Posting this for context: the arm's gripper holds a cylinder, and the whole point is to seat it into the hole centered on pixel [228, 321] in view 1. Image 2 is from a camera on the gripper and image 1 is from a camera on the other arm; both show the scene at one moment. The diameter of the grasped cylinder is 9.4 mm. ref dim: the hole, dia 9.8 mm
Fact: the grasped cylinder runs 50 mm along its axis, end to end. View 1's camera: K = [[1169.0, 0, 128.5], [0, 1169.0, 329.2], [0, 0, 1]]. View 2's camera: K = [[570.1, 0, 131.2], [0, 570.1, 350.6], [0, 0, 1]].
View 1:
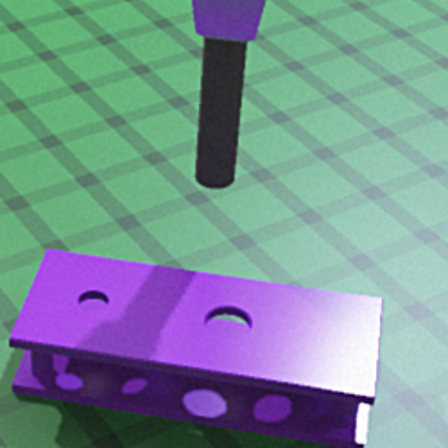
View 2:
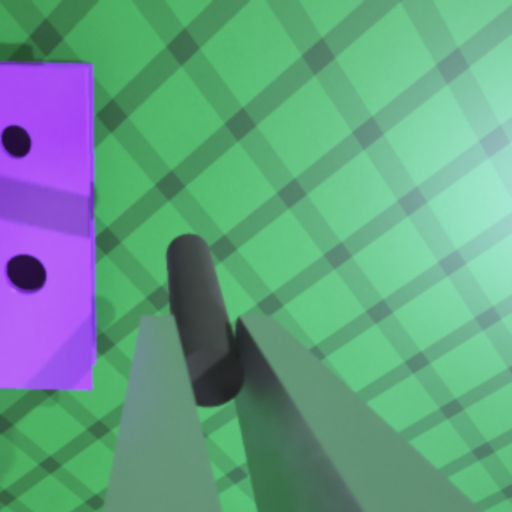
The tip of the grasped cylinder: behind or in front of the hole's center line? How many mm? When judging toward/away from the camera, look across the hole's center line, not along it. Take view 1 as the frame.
38.0 mm behind
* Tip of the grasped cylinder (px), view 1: (214, 177)
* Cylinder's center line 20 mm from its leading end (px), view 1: (220, 103)
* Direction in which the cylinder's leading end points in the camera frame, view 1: [-0.01, 0.72, 0.69]
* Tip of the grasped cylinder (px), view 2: (188, 255)
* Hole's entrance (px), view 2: (24, 274)
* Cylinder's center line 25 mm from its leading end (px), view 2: (196, 302)
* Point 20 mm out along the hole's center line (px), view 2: (7, 310)
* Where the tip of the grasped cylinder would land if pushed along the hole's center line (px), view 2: (184, 239)
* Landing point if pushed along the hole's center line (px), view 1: (211, 213)
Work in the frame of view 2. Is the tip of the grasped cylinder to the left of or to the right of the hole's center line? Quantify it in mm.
35.4 mm right
